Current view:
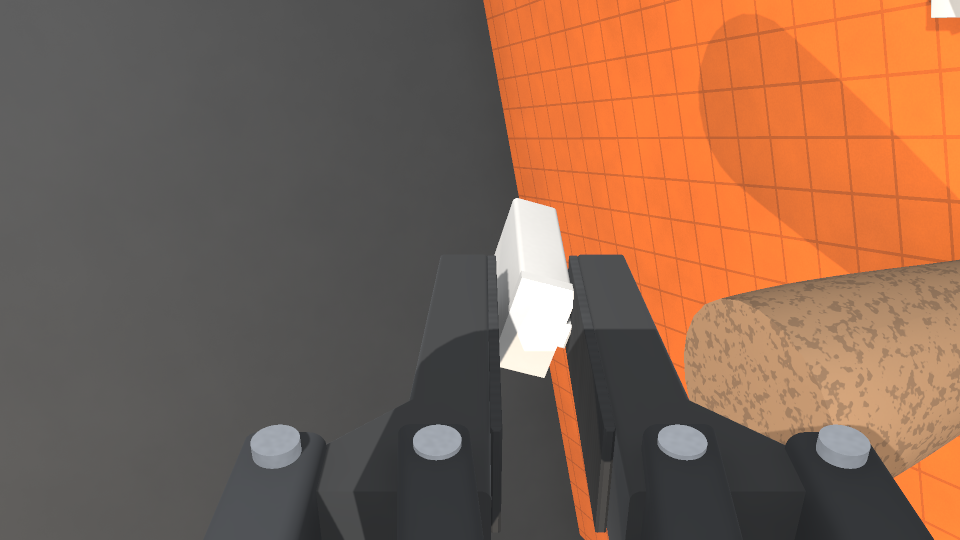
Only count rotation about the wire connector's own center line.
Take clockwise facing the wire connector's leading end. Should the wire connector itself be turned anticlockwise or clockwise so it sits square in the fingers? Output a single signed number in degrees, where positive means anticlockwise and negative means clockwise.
-16
